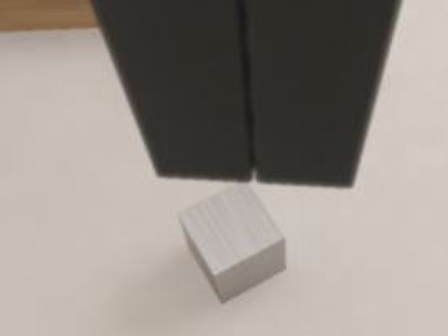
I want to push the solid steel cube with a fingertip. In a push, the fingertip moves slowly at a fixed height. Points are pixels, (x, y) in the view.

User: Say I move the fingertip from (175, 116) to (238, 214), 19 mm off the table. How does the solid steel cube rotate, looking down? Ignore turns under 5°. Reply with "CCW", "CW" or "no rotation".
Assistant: CW
